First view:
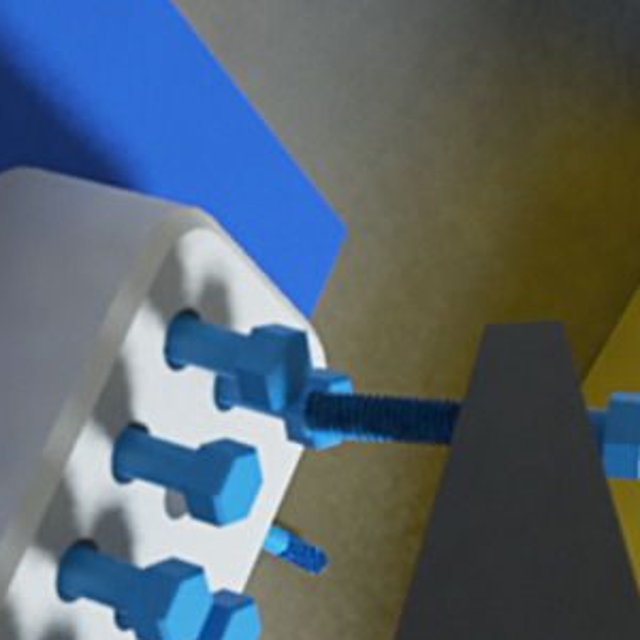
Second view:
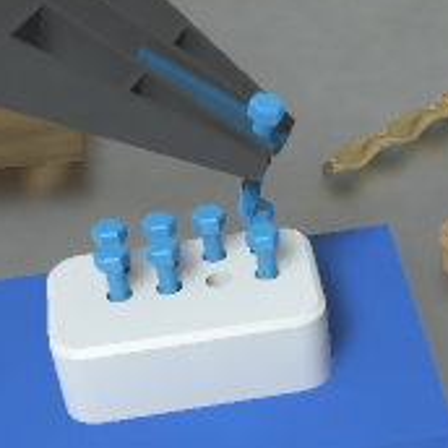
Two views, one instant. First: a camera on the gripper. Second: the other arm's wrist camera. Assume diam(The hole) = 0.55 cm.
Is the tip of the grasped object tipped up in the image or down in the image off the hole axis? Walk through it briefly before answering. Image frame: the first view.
Tip at (307, 412)
20 mm back along its center line: (549, 430)
If it were straight, that would be at (527, 477)
The difference has a component of 53.8 px up in the image
At about 12.7 px/mm, that's 53.8 / 12.7 = 4.2 mm
Its tail end leans asin(4.2 / 20) = 12° that way, so its tip points down in the image
Final answer: Down
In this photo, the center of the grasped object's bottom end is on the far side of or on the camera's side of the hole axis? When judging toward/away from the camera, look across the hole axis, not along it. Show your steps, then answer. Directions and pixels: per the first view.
The first view: tip at (307, 412), hole at (182, 489)
The second view: tip at (247, 211), hole at (218, 279)
Let g be the gap along the axis, d the offset away from the first view's camera, and s the offset downward in the first view
s ≈ -9.2 mm
In the first view it looks 7.5 mm out along the axis: 0.85 g + 0.52 d + 0.02 s = 7.5
In the second view it looks 13.1 mm out along the axis: 0.82 g - 0.56 d - 0.12 s = 13.1
Solving: g = 11.7 mm, d = -4.3 mm
Final answer: Camera's side
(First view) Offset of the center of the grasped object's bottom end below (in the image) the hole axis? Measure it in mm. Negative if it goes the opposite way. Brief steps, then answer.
Tip at (307, 412), hole at (182, 489)
Gap along the axis ≈ 11.7 mm
Pushed straight in, it lands at (189, 378)
Its miss has a component of 108.4 px up in the image
Scale that way ≈ 11.73 px/mm
Offset = 108.4 / 11.73 = 9.2 mm
Final answer: -9.2
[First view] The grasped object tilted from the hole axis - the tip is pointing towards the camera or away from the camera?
Towards
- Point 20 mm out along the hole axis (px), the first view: (383, 554)
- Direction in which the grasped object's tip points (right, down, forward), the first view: [-0.99, -0.07, 0.15]
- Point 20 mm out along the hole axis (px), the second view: (205, 199)
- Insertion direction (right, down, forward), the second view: [0.02, 0.73, 0.68]
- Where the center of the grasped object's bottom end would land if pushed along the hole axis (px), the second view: (253, 258)
